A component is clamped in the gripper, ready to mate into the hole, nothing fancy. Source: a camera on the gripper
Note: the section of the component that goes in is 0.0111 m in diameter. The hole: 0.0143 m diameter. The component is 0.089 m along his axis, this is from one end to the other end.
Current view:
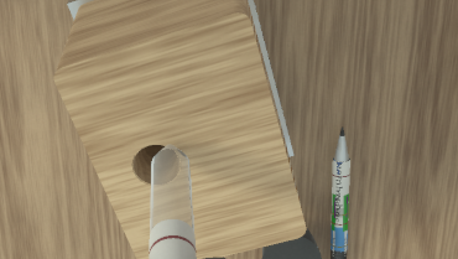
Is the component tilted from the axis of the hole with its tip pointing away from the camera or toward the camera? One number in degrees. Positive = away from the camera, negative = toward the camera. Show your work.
If it were straight, the component would be seen about 30° from end-on
It's seen about 30° from end-on
Its back end leans 30 - 30 = 0°
Final answer: 0

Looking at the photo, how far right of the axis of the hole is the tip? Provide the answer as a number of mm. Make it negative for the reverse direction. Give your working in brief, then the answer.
Tip at (170, 148), hole at (156, 165)
Gap along the axis ≈ 0.9 mm
Pushed straight in, it lands at (170, 146)
Its miss has a component of 12.7 px right
Scale that way ≈ 3.31 px/mm
Offset = 12.7 / 3.31 = 3.8 mm
Final answer: +3.8

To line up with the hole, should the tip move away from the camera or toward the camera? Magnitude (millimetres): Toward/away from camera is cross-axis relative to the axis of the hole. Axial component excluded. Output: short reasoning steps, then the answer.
Tip at (170, 148), hole at (156, 165)
Gap along the axis ≈ 0.9 mm
Pushed straight in, it lands at (170, 146)
Its miss has a component of 19.8 px toward the camera
Scale that way ≈ 2.86 px/mm
Offset = 19.8 / 2.86 = 6.9 mm
Final answer: away, 6.9 mm

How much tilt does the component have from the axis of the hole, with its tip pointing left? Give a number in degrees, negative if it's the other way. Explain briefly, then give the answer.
Tip at (170, 148)
50 mm back along its center line: (172, 252)
If it were straight, that would be at (166, 254)
The difference has a component of 5.7 px right
At about 4.19 px/mm, that's 5.7 / 4.19 = 1.4 mm
Its back end leans asin(1.4 / 50) = 2° that way, so its tip points left
Final answer: +2

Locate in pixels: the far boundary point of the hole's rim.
(155, 185)

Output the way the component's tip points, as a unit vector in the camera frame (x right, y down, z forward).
[-0.01, -0.58, 0.81]

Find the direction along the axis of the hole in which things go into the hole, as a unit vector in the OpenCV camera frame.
[0.02, -0.59, 0.80]
